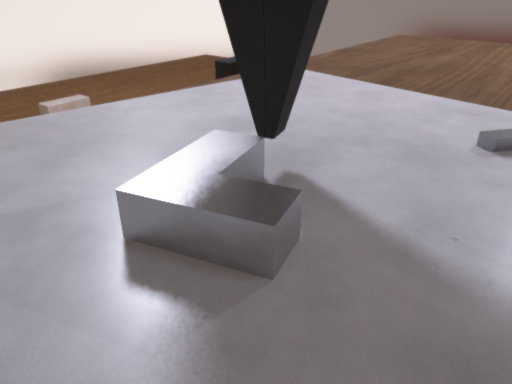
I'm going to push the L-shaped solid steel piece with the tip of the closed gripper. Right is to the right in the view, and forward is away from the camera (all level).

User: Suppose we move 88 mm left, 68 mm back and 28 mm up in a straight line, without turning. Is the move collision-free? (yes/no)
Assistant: no
